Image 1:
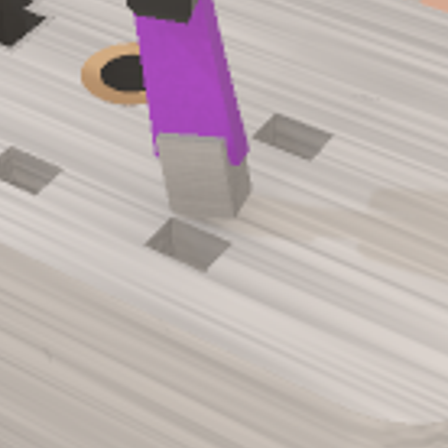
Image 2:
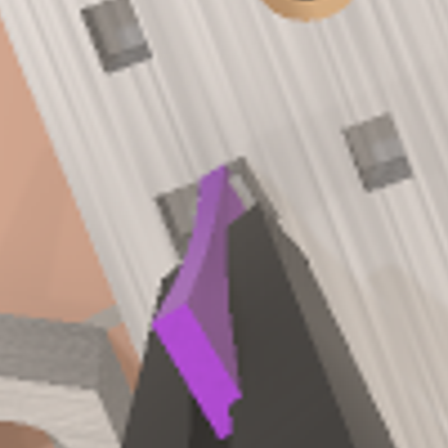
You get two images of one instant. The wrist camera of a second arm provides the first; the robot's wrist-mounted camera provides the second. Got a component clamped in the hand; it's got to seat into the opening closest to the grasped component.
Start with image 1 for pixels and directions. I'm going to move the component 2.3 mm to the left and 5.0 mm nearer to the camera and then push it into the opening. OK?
Not yet. Tilt the component's rear end 9.1° to the right and 6.2° nearer to the camera, pivoting on its leading end. Twist it 11.3° clockwise, as seen from its rear end. Then make that move, and guide it straight in.
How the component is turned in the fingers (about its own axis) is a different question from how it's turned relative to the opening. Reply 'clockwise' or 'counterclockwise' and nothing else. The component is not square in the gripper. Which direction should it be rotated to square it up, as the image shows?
counterclockwise
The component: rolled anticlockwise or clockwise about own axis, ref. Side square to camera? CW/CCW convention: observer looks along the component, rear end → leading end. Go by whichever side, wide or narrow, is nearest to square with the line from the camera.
Clockwise
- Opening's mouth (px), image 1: x=188, y=244
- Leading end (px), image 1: x=211, y=202
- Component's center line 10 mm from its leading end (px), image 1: x=195, y=117
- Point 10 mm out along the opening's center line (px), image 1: x=187, y=164
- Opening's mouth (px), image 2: x=190, y=220
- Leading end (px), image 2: x=240, y=197
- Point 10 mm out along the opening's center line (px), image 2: x=189, y=265
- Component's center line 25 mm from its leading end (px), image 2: x=225, y=264
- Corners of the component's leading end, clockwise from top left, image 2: x=201, y=179, x=242, y=154, x=279, y=215, x=237, y=240
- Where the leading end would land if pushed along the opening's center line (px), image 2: x=240, y=194
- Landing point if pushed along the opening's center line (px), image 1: x=211, y=209
